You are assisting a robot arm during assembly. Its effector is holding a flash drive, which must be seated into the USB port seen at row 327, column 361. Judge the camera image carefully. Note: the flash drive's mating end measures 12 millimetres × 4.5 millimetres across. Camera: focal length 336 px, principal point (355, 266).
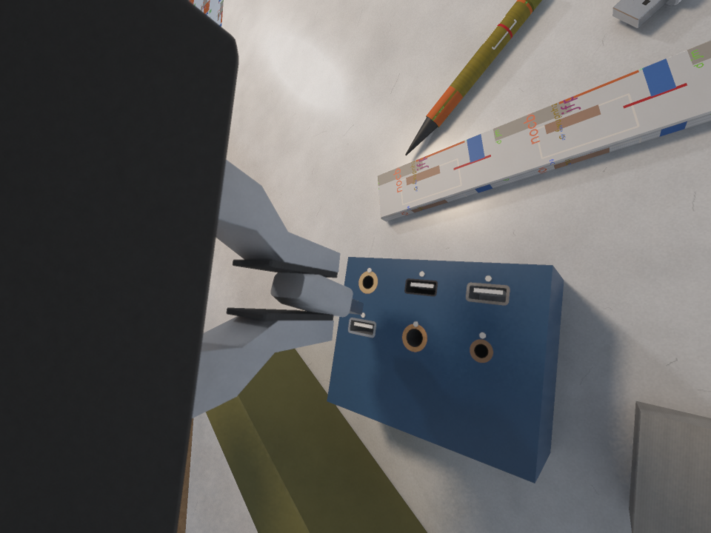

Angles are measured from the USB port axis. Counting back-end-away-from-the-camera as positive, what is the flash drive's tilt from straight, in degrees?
-3 degrees
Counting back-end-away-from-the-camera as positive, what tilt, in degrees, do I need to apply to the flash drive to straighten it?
3 degrees
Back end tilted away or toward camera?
toward
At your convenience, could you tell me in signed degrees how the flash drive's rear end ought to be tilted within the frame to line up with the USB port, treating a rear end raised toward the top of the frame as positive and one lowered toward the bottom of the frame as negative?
-7°
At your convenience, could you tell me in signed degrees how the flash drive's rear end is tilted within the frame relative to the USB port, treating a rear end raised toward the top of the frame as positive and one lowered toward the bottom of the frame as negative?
+7°
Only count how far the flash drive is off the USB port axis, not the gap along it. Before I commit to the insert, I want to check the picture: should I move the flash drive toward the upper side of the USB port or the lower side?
Move it toward the lower side in the picture.
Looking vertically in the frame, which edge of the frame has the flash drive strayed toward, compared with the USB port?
The top edge
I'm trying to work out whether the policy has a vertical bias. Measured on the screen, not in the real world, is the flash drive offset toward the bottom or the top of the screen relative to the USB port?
Top
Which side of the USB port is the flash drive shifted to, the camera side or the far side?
The camera side, 3.8 mm.
